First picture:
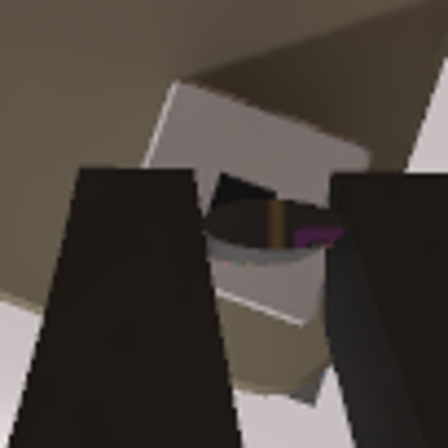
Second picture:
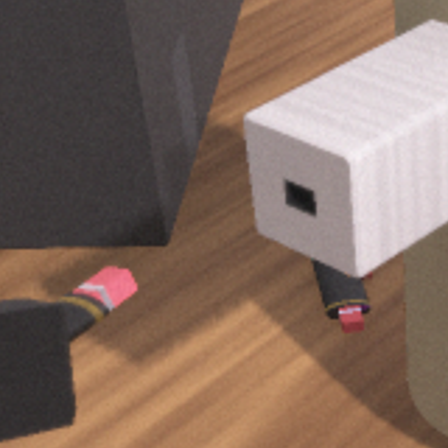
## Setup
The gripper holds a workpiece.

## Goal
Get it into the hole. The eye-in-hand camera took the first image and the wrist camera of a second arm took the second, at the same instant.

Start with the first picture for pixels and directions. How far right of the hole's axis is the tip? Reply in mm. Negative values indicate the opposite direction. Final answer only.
0.1
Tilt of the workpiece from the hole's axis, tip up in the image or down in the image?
down
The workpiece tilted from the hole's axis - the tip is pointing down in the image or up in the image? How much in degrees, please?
7° down
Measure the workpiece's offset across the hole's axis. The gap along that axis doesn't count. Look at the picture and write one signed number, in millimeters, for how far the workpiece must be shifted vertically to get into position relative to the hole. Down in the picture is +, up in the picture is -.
-1.8 mm
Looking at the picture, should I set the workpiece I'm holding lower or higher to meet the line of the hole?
higher
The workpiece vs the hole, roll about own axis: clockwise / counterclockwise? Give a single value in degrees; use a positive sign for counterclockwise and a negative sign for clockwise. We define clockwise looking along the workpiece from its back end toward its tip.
19
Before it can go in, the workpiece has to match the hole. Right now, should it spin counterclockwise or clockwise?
clockwise
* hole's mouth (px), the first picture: (242, 201)
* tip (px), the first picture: (252, 247)
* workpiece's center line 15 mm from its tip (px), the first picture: (264, 234)
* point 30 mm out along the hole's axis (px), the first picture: (254, 227)
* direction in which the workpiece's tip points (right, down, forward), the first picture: [0.06, 0.17, 0.98]
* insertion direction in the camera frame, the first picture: [0.08, 0.05, 1.00]
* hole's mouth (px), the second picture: (300, 198)
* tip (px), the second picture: (122, 277)
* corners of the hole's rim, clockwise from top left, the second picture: (284, 180), (313, 192), (315, 216), (287, 203)
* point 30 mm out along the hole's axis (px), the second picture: (60, 335)
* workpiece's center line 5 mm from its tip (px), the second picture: (81, 308)
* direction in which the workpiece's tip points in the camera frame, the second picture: [0.65, -0.62, 0.45]
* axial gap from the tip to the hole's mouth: 22.0 mm
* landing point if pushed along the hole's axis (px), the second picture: (294, 181)
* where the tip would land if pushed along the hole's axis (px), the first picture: (243, 225)
